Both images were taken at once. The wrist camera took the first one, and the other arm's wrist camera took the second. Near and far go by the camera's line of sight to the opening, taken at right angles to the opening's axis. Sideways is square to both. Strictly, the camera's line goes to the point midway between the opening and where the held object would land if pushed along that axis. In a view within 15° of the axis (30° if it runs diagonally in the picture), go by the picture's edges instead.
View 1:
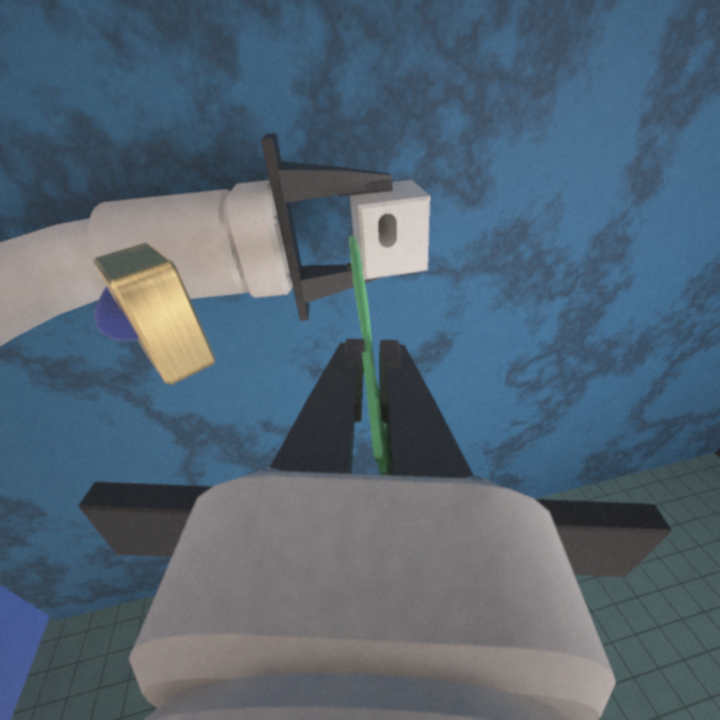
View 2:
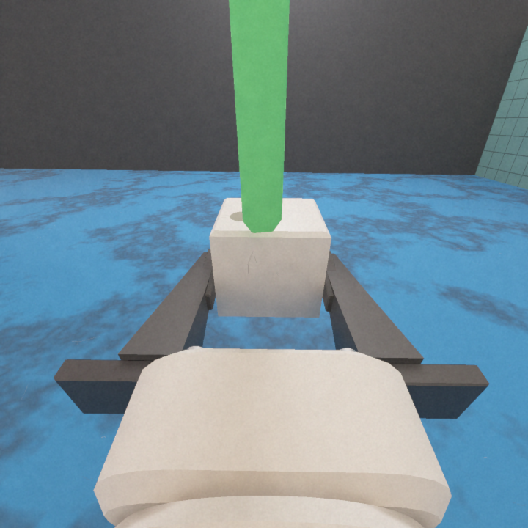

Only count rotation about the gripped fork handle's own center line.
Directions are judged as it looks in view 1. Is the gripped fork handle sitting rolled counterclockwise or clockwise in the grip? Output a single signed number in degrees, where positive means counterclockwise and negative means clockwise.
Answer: 14

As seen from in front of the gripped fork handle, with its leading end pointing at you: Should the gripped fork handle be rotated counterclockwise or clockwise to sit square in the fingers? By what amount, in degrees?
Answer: Counterclockwise, 14°

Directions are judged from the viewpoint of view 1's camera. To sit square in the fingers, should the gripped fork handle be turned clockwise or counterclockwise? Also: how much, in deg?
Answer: Clockwise, 14°
